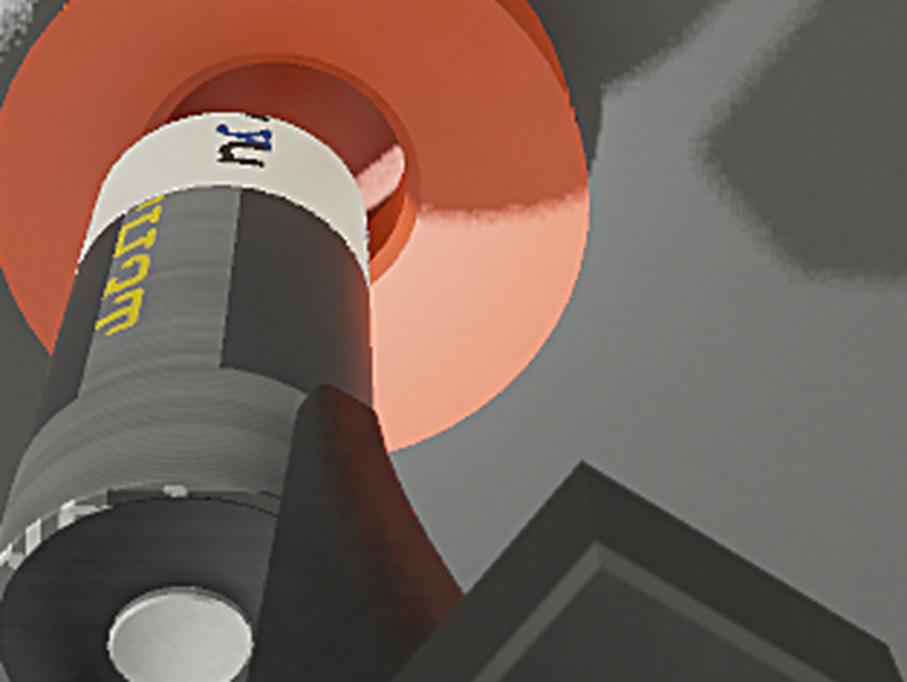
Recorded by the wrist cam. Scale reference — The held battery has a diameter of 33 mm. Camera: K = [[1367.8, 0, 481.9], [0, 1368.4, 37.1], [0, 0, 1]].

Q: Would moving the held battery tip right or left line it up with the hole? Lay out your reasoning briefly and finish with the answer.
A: Leading end at [232, 229], hole at [277, 187]
Gap along the axis ≈ 12.3 mm
Pushed straight in, it lands at [244, 187]
Its miss has a component of 31.9 px left
Scale that way ≈ 7.68 px/mm
Offset = 31.9 / 7.68 = 4.2 mm
Answer: Right
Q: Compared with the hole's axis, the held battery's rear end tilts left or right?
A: Right
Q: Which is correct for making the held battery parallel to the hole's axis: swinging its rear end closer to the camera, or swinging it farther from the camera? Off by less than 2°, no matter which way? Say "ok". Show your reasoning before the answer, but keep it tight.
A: Leading end at [232, 229]
50 mm back along its center line: [194, 535]
If it were straight, that would be at [157, 486]
The difference has a component of 43.3 px farther from the camera
At about 9.44 px/mm, that's 43.3 / 9.44 = 4.6 mm
Its rear end leans asin(4.6 / 50) = 5° that way, so its leading end points closer to the camera
Answer: Closer
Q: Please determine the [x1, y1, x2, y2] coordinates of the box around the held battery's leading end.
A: [96, 111, 367, 338]
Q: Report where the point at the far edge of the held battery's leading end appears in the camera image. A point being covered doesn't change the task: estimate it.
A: [204, 336]
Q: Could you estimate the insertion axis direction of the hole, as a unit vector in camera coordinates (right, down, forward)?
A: [-0.04, -0.32, 0.95]
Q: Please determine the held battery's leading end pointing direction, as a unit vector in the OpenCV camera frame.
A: [-0.10, -0.42, 0.90]
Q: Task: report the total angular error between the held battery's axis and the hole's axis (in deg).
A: 7°
